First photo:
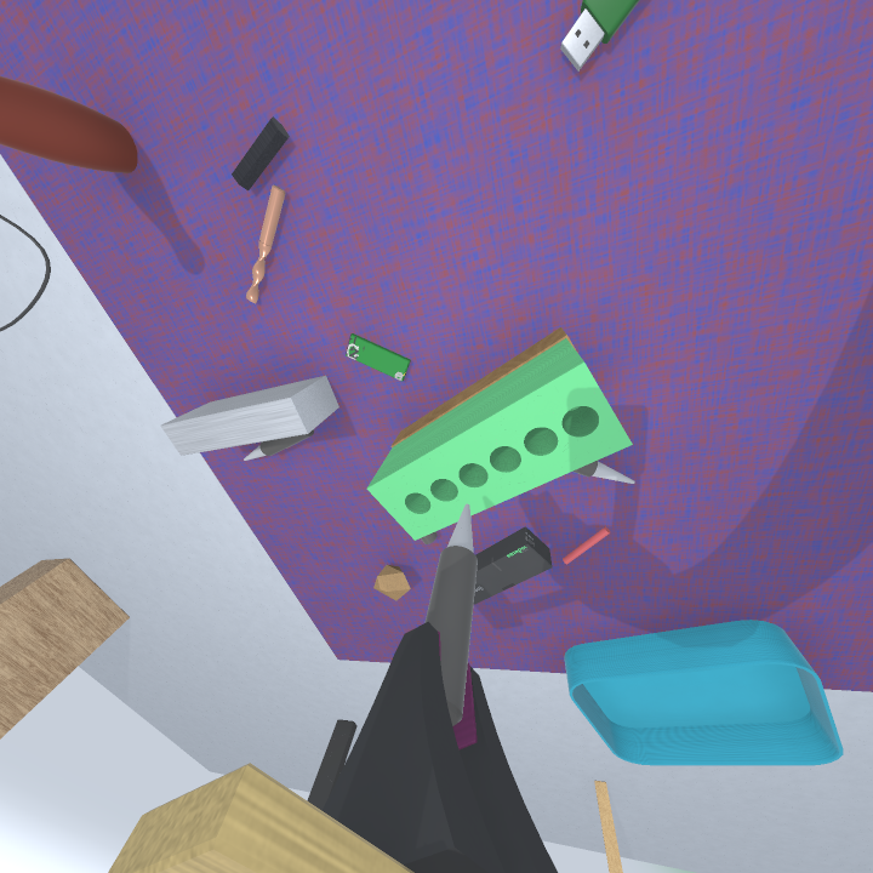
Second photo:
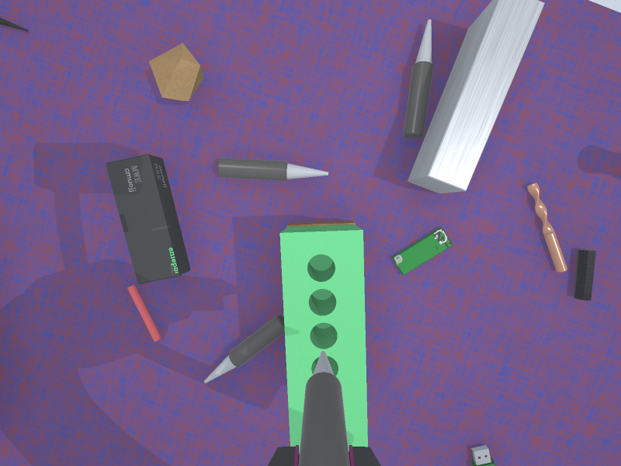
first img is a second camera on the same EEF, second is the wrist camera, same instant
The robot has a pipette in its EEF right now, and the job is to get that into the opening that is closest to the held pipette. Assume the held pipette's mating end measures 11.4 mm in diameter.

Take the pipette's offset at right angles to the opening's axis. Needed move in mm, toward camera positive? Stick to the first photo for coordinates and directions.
1.0 mm
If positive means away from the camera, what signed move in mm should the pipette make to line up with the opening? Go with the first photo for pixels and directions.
-1.0 mm
